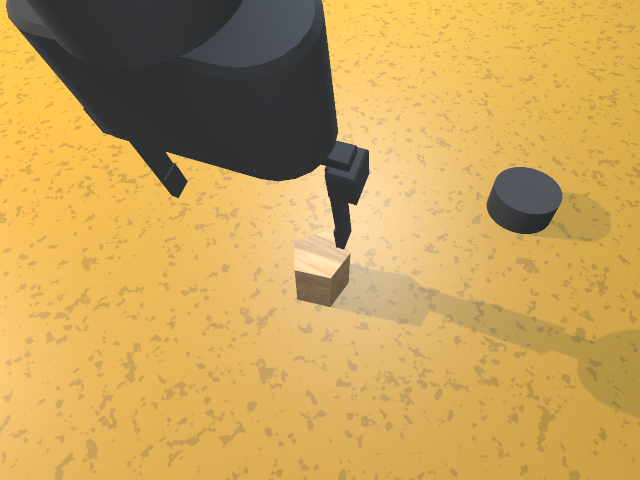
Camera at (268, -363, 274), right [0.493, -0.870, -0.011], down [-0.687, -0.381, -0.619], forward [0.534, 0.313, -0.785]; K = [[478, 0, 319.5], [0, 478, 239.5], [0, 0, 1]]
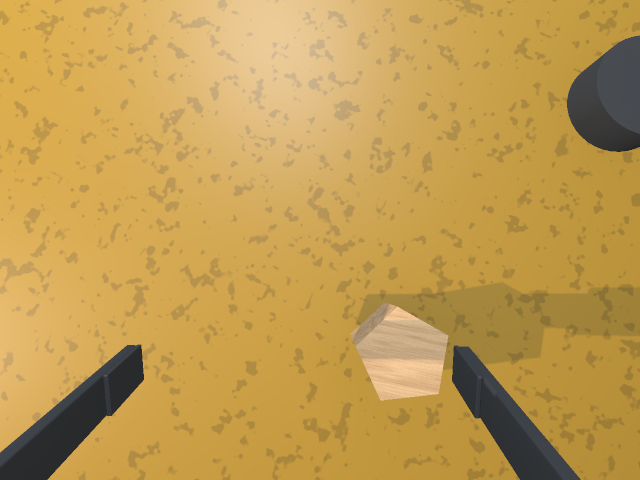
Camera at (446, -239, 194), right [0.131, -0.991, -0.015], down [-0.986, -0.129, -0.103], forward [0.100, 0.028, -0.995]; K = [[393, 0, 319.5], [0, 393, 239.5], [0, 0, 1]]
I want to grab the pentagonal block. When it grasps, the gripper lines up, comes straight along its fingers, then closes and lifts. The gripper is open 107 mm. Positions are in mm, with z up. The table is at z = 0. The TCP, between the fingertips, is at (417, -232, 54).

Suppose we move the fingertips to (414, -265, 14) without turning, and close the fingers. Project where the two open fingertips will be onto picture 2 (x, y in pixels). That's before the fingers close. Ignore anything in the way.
(255, 360) and (495, 361)

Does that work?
Yes.

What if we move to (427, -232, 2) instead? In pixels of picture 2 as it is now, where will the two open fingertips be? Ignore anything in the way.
(195, 318) and (417, 318)

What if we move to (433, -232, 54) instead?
(151, 316) and (456, 317)

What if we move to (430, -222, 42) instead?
(137, 317) and (418, 317)

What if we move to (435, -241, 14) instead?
(209, 306) and (445, 306)
